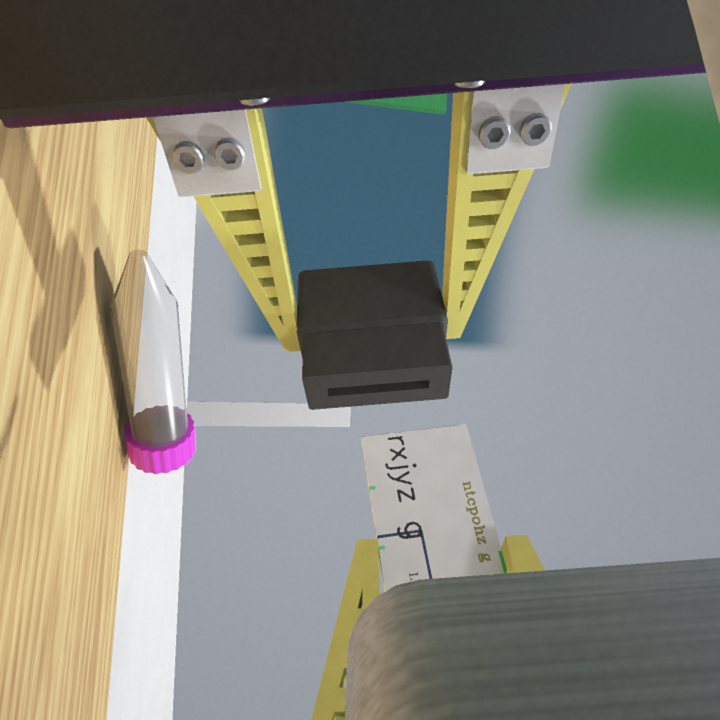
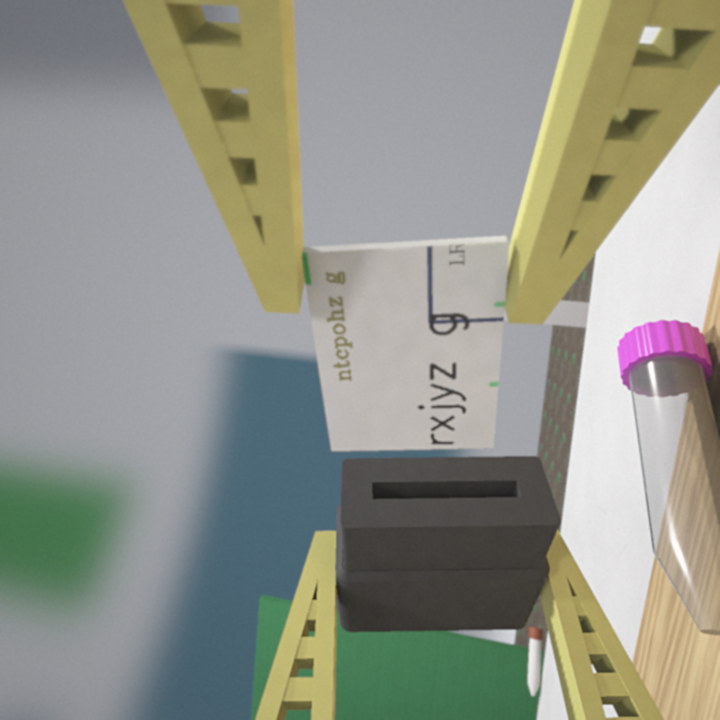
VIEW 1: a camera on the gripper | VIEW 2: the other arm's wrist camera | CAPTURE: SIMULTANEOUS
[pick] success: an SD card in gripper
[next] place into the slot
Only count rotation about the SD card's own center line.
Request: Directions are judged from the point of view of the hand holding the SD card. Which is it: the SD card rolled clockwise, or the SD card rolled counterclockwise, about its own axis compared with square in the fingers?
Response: Clockwise
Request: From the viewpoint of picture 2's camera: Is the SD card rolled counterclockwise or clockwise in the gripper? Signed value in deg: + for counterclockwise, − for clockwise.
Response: -2
